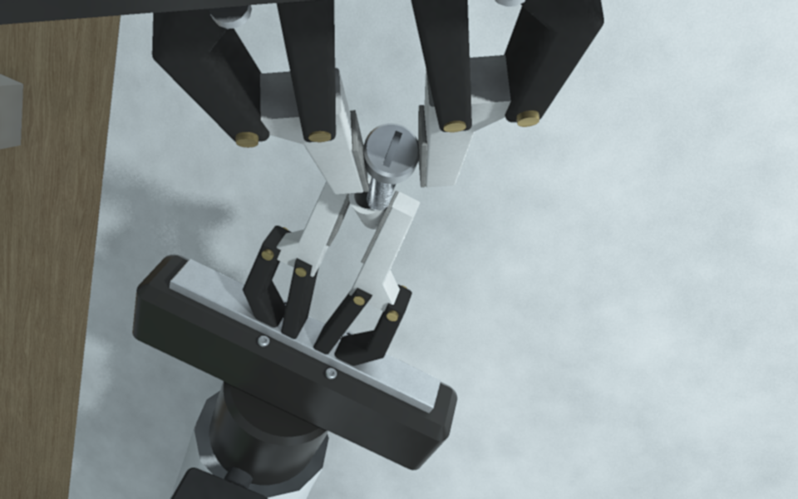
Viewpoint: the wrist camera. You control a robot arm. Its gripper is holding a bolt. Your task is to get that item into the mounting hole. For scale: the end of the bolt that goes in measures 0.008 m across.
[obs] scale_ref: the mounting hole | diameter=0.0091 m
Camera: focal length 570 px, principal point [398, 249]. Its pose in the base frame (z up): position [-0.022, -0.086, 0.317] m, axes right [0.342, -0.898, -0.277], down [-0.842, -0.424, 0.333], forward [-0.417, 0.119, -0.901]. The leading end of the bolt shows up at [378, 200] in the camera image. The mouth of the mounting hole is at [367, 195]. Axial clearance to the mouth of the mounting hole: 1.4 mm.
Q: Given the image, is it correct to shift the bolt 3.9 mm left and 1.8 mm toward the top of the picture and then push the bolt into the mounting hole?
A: No. Swing the bolt's rear end 7.7° left and 6.4° toward the bottom of the picture, pivoting on its tip. Then make that move, and push it straight in.

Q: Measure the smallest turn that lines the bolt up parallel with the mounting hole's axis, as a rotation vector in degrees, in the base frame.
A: [-4, -9, 2]

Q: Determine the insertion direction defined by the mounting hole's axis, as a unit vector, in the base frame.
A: [-0.48, 0.06, -0.87]

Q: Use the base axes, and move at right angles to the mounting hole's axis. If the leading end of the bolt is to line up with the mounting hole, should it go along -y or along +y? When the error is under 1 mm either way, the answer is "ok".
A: +y
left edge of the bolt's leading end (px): [367, 199]
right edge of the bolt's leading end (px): [389, 200]
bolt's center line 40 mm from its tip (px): [389, 159]
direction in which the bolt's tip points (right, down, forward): [-0.11, 0.20, 0.97]
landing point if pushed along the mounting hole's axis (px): [378, 201]
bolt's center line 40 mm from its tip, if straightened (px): [369, 175]
